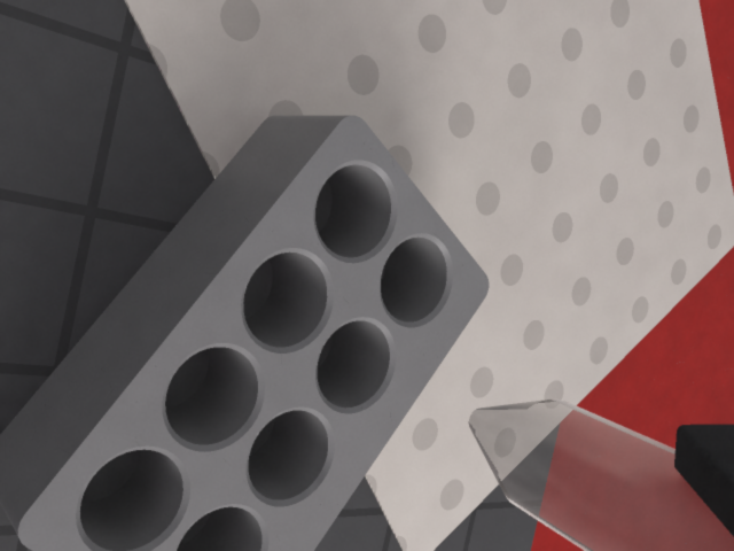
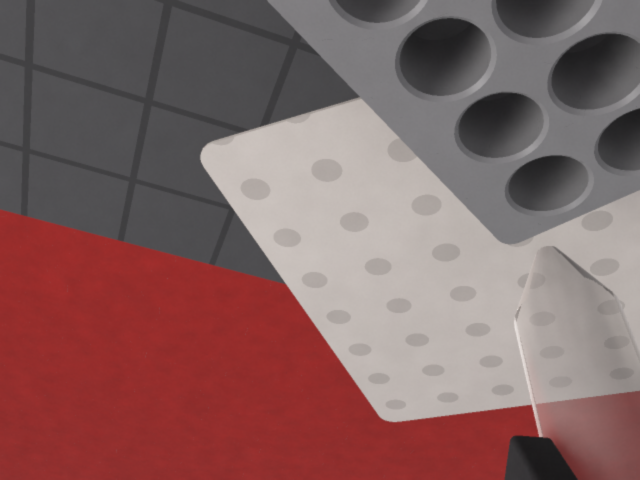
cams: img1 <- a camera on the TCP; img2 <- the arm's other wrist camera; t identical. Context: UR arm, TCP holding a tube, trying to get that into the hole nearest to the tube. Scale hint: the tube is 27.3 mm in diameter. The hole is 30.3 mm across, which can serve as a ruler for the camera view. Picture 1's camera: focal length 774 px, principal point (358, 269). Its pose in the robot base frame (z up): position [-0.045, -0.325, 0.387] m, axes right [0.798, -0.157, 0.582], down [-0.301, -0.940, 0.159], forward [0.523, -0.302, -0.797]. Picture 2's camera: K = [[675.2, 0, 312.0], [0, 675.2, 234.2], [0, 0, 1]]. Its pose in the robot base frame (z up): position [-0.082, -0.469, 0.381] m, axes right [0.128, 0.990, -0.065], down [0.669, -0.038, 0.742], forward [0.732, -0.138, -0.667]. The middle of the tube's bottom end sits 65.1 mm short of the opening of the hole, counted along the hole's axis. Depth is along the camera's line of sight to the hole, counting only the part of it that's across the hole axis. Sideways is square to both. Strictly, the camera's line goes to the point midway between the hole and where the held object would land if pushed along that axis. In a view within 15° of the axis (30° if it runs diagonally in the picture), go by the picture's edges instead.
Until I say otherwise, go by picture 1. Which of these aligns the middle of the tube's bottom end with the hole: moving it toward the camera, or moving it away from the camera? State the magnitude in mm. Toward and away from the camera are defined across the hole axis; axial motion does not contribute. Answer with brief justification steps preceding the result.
Picture 1: tip at (479, 420), hole at (357, 365)
Picture 2: tip at (547, 254), hole at (501, 129)
Let g be the gap along the axis, d the offset away from picture 1's camera, and s the offset downward in picture 1
s ≈ 0.1 mm
In picture 1 it looks 35.3 mm out along the axis: 0.64 g + 0.77 d = 35.3
In picture 2 it looks 6.2 mm across the axis (right is positive): -0.8 d - 0.6 s = 6.2
Solving: g = 64.6 mm, d = -7.8 mm
So: Away, 7.8 mm
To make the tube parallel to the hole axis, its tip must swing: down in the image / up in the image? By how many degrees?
Down, 3°
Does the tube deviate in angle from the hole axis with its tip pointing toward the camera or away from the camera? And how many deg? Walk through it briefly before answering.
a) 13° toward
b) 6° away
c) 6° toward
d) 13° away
Tip at (479, 420)
50 mm back along its center line: (627, 499)
If it were straight, that would be at (645, 493)
The difference has a component of 13.1 px toward the camera
At about 2.55 px/mm, that's 13.1 / 2.55 = 5.1 mm
Its tail end leans asin(5.1 / 50) = 6° that way, so its tip points away from the camera
So: b
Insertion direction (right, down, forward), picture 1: [-0.58, -0.16, 0.80]
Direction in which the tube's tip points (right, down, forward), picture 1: [-0.49, -0.16, 0.86]
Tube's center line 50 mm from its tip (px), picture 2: (591, 398)
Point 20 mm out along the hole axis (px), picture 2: (508, 166)
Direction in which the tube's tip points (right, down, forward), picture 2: [0.05, -0.66, 0.75]
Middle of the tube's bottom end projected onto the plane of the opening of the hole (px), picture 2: (517, 115)
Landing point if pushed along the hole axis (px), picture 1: (340, 358)
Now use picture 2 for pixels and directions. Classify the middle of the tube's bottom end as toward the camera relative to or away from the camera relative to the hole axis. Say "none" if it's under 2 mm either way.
Toward
